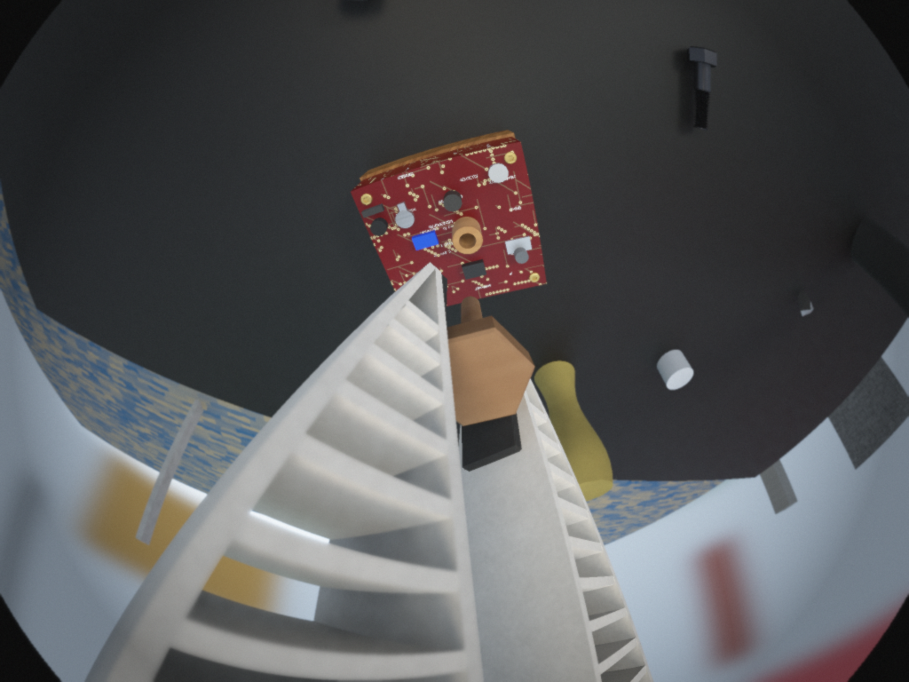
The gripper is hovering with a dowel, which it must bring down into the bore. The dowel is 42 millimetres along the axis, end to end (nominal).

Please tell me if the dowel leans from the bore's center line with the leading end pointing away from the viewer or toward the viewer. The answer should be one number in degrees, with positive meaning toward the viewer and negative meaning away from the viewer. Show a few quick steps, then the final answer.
If it were straight, the dowel would be seen about 35° from end-on
It's seen about 16° from end-on
Its rear end leans 35 - 16 = 19° toward the viewer, so its leading end points away from the viewer
Final answer: -19

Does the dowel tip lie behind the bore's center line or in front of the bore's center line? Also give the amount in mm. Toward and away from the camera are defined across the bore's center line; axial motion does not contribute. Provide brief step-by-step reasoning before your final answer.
Leading end at (470, 304), bore at (467, 241)
Gap along the axis ≈ 45.1 mm
Pushed straight in, it lands at (465, 239)
Its miss has a component of 2.0 px toward the viewer
Scale that way ≈ 2.3 px/mm
Offset = 2.0 / 2.3 = 0.9 mm
Final answer: 0.9 mm in front

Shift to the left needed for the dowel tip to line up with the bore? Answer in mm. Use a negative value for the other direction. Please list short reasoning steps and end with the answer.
Leading end at (470, 304), bore at (467, 241)
Gap along the axis ≈ 45.1 mm
Pushed straight in, it lands at (465, 239)
Its miss has a component of 1.9 px to the left
Scale that way ≈ 2.55 px/mm
Offset = 1.9 / 2.55 = 0.7 mm
Final answer: -0.7

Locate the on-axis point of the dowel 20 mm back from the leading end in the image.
(473, 330)

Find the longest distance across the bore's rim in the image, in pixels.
17

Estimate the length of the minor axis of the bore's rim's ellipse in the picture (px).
15

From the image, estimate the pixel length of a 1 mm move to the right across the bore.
2.5

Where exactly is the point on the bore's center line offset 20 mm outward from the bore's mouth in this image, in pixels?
(469, 264)

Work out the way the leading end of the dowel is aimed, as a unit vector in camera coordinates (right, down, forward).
[0.02, -0.38, 0.92]
